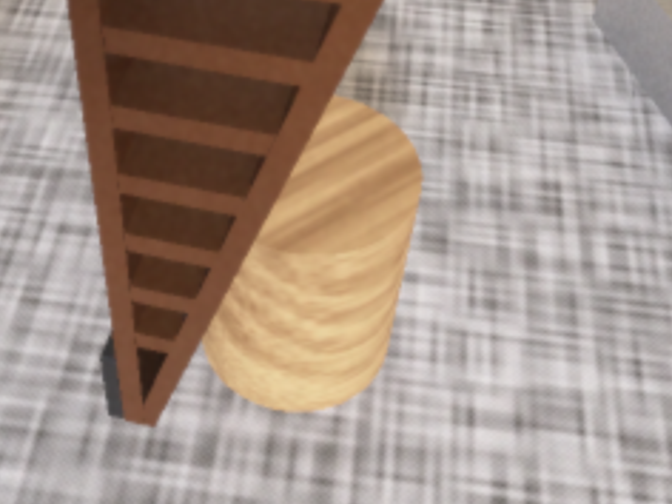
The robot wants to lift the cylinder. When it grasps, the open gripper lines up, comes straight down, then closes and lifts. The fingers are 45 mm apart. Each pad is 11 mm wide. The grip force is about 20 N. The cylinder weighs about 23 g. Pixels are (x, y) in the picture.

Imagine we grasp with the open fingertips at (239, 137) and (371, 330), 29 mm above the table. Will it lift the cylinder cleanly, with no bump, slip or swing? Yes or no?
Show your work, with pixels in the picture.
Way in: clear.
The fingers overlap it by 14 mm from their tips.
Width at the pads: 33 mm
Once gripped, the pads press on it head-on.
Weight: about 23 g
Center of mass: (301, 256), 1 mm horizontally from the middle of where it's gripped
The pads can hold that.
Answer: Yes
